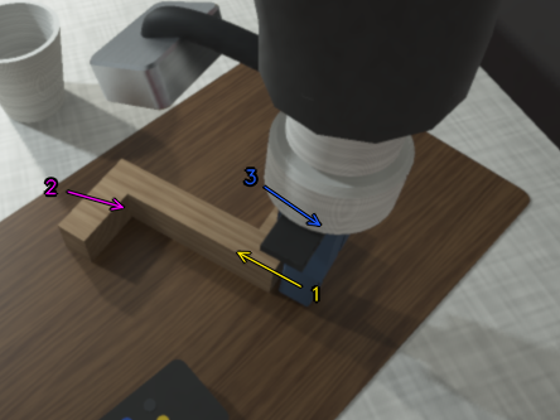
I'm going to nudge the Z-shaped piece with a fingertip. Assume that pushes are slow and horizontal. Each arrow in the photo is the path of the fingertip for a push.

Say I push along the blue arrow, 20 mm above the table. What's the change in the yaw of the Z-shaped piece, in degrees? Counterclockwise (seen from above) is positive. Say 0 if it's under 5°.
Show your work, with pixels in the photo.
The push goes from (264, 187) to (319, 224).
In the photo, it goes mostly right.
The center of mass is at (192, 222). Projected to the push's height, it's at (191, 217).
The push's line passes above the center of mass.
Pushing right, above the center of mass, turns it clockwise.
Answer: -15
